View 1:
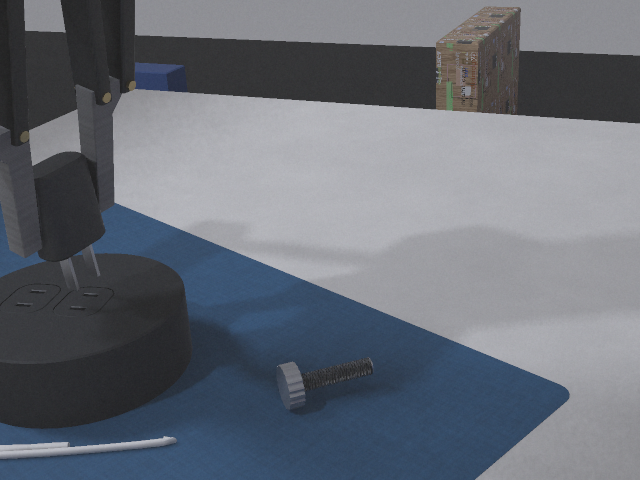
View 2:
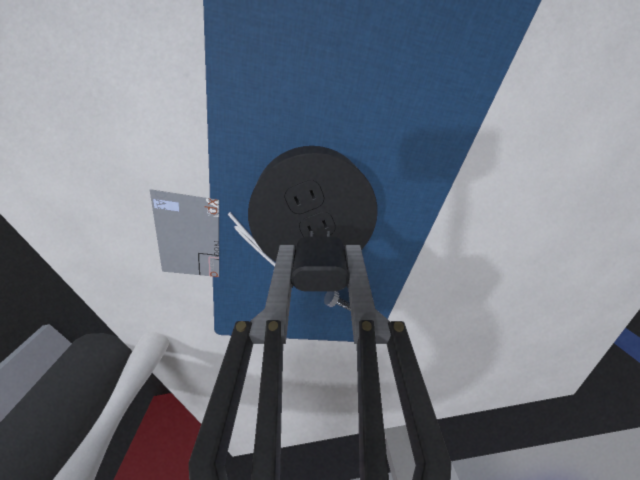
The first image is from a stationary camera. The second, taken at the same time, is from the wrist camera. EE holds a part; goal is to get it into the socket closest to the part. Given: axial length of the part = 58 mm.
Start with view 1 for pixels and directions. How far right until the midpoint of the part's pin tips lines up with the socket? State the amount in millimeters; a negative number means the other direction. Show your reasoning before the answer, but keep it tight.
Tip at [84, 282], socket at [84, 301]
Gap along the axis ≈ 9.6 mm
Pushed straight in, it lands at [87, 300]
Its miss has a component of 3.8 px right
Scale that way ≈ 2.29 px/mm
Offset = 3.8 / 2.29 = 1.7 mm
Answer: -1.7
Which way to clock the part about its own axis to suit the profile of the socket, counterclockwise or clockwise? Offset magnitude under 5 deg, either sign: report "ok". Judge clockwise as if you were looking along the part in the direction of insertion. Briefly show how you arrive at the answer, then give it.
Across its tip, its midline runs from [72, 290] to [95, 274]
Matched to the socket, that would run from [77, 290] to [91, 274]
So it's rolled about 21° clockwise
Answer: Counterclockwise
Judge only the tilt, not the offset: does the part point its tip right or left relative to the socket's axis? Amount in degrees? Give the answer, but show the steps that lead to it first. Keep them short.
Tip at [84, 282]
50 mm back along its center line: [54, 181]
If it were straight, that would be at [65, 178]
The difference has a component of 11.1 px left
At about 2.44 px/mm, that's 11.1 / 2.44 = 4.5 mm
Its rear end leans asin(4.5 / 50) = 5° that way, so its tip points right
Answer: Right, 5 deg
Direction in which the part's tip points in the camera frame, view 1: [0.13, 0.88, 0.45]
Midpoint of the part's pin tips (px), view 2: [319, 234]
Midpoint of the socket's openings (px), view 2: [317, 227]
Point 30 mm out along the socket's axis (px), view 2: [320, 246]
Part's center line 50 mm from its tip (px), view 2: [319, 272]
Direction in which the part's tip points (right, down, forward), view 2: [0.00, -0.48, 0.88]
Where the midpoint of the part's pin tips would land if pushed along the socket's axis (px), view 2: [318, 228]
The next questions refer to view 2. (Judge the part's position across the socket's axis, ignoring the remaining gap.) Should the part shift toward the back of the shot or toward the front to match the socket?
Toward the front
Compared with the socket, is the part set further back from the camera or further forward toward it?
Further back
